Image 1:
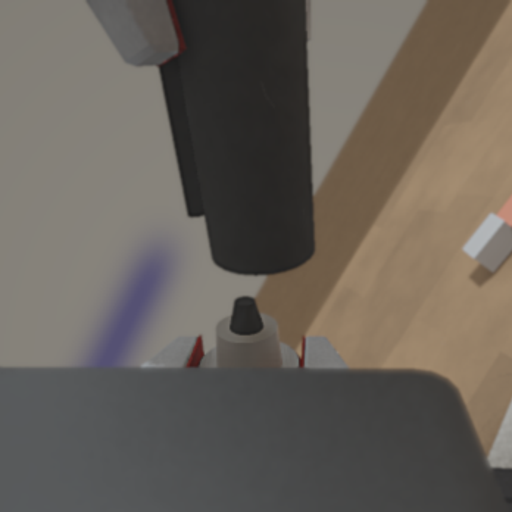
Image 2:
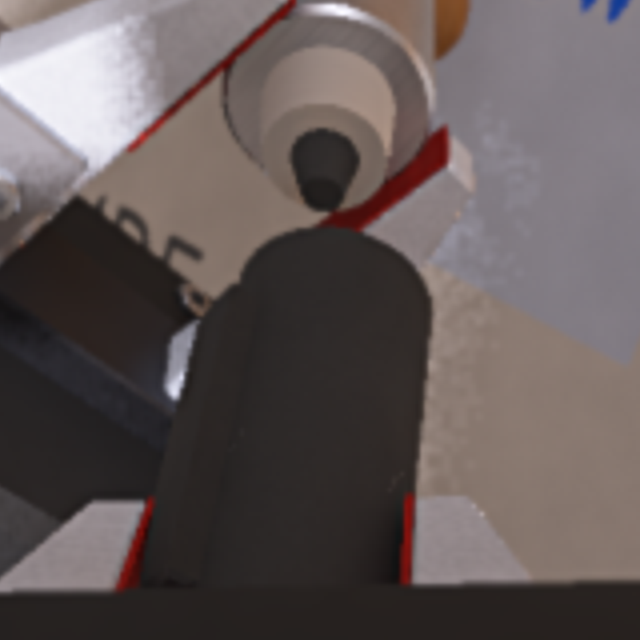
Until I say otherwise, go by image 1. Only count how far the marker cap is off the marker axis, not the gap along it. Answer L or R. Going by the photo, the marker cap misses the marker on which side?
R

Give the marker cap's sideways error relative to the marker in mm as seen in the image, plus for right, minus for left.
+3.9 mm

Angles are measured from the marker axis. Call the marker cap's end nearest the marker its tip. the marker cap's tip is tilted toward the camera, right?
no

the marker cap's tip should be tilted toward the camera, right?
yes

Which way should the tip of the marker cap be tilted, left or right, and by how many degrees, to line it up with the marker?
Left, 3 degrees

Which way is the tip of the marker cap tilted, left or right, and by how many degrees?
Right, 3 degrees

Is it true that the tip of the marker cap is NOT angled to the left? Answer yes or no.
yes

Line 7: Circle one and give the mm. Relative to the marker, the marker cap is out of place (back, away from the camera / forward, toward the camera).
Forward, toward the camera, 2.3 mm
